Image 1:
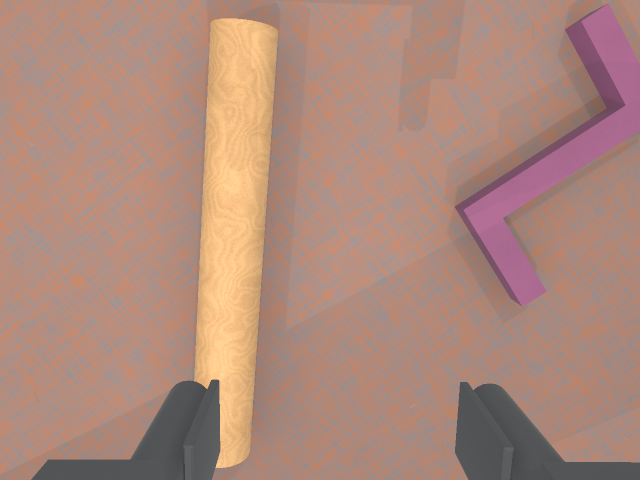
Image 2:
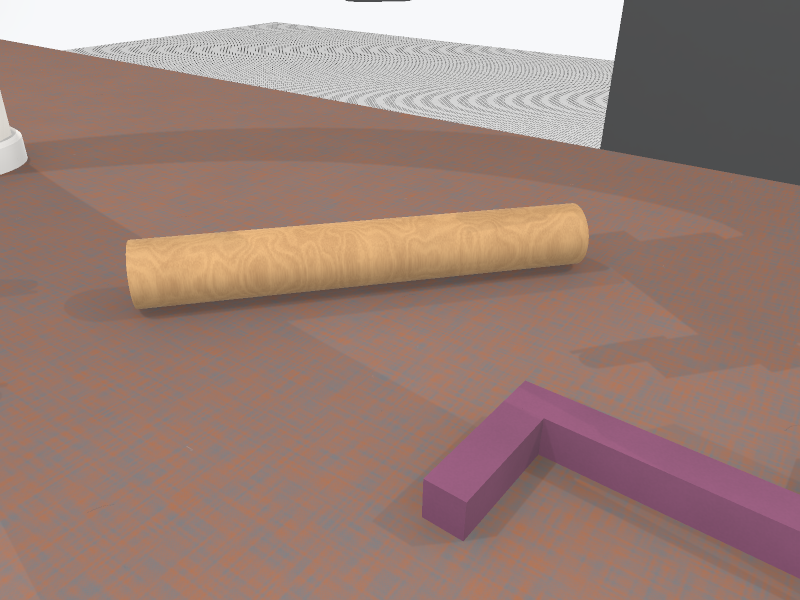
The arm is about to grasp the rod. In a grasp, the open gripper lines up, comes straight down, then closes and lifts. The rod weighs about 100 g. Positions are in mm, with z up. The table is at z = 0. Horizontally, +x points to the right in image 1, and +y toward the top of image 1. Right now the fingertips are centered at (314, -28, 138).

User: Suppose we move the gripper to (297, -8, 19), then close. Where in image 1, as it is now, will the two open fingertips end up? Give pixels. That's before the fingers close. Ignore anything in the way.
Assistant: (225, 256) and (355, 258)

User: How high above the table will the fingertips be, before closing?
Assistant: 19 mm

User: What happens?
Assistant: A finger hits the rod on the way in.

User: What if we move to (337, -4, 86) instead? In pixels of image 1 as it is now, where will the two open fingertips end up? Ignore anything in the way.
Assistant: (302, 283) and (478, 285)

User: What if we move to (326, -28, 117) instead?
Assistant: (266, 381) and (472, 383)

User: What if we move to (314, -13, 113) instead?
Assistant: (232, 331) and (436, 334)
